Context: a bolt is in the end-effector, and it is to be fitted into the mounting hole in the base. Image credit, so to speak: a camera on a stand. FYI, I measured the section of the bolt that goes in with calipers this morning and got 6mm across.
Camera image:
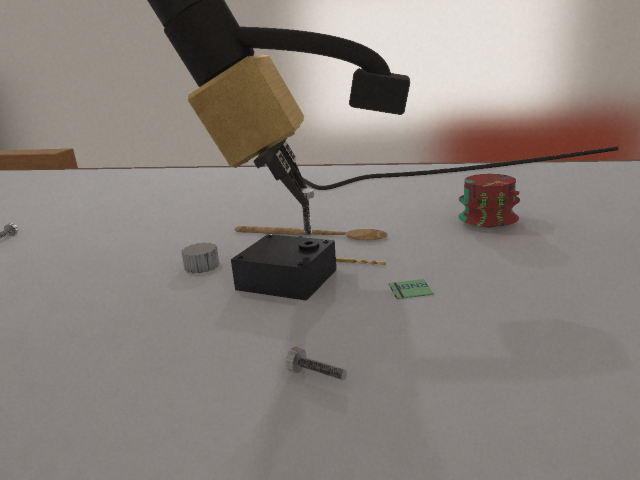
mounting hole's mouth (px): (308, 243)
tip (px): (308, 233)
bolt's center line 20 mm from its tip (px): (305, 210)
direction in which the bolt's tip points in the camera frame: [0.07, 0.93, 0.35]
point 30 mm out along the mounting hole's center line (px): (305, 207)
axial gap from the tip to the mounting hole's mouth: 7.9 mm
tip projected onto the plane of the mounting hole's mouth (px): (308, 243)
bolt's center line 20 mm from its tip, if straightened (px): (305, 210)

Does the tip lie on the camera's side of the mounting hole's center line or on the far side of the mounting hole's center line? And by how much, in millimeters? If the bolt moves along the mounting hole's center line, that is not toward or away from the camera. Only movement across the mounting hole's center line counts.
Can't tell exactly from this view: somewhere between 4.0 mm to the camera's side and 6.0 mm to the far side. A closer look or another angle would help.
